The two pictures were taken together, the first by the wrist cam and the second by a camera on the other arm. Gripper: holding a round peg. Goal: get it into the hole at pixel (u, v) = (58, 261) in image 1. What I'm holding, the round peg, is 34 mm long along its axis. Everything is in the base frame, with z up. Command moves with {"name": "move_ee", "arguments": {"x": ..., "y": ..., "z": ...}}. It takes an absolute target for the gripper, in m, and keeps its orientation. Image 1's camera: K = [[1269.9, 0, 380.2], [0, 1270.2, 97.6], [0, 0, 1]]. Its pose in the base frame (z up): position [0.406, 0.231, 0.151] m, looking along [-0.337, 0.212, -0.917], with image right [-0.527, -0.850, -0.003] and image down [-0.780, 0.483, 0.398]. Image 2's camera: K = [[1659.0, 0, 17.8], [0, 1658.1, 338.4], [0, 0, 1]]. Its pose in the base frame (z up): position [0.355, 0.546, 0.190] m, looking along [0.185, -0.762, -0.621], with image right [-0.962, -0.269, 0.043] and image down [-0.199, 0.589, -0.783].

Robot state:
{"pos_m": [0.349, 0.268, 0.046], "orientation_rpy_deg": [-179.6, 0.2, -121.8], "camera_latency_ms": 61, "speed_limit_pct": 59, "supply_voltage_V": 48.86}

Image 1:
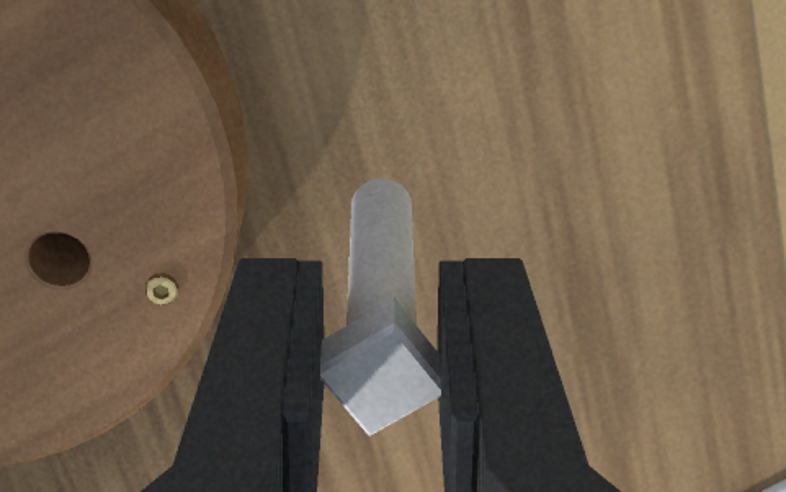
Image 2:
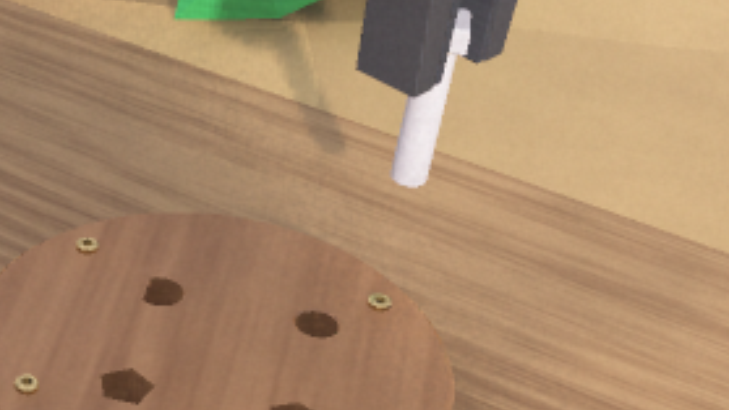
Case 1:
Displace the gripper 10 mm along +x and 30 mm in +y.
{"name": "move_ee", "arguments": {"x": 0.359, "y": 0.298, "z": 0.046}}
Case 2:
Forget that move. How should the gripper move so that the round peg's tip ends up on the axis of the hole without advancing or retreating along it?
{"name": "move_ee", "arguments": {"x": 0.360, "y": 0.309, "z": 0.046}}
